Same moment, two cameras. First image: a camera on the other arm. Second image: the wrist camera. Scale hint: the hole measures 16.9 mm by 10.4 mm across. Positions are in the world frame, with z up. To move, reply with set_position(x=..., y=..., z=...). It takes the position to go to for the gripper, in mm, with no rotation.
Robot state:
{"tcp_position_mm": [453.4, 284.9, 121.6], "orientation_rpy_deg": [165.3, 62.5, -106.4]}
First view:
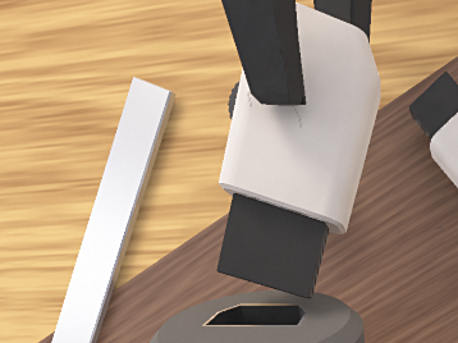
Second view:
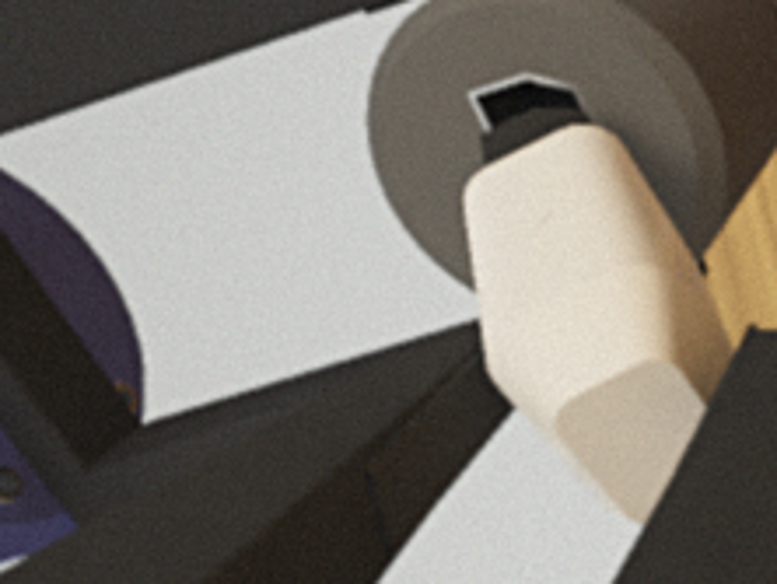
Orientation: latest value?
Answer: [165.3, 62.5, -106.4]
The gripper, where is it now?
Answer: [453.4, 284.9, 121.6]
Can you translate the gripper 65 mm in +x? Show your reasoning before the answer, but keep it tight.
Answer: Now at [453.4, 284.9, 121.6]
Move by [65.0, 0.0, 0.0]
x: 453.4 + 65.0 = 518.4
y: 284.9 + 0.0 = 284.9
z: 121.6 + 0.0 = 121.6
Answer: set_position(x=518.4, y=284.9, z=121.6)
